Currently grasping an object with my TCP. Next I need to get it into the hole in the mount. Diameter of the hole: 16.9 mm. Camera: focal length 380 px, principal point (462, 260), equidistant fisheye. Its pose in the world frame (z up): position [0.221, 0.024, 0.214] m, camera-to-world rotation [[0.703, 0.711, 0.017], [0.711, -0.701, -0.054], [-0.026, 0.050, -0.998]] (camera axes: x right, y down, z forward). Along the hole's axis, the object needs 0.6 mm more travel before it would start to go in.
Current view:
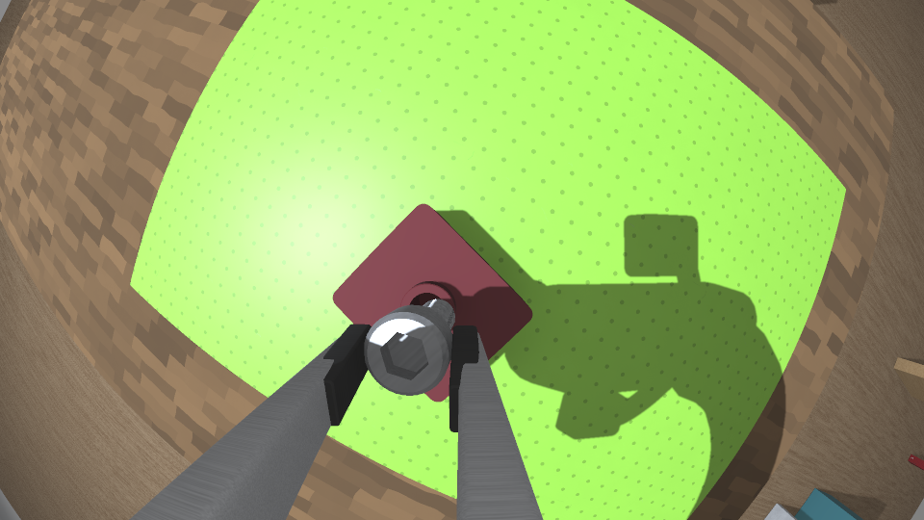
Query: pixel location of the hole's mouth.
(427, 311)
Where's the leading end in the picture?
(437, 316)
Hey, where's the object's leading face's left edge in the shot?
(421, 315)
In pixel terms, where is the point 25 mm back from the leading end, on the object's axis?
(428, 327)
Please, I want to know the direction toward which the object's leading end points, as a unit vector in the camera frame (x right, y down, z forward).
[0.08, -0.03, 1.00]
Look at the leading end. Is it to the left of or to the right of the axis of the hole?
right
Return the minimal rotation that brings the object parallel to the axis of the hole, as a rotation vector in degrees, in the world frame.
[-1, 3, 0]
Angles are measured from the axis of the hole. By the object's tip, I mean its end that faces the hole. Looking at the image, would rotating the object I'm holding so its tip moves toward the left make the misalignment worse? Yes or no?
No
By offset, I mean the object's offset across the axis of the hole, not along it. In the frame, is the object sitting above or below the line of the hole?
Below
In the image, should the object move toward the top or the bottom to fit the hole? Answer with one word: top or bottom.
top
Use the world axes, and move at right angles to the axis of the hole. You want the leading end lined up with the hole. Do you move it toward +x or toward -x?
-x
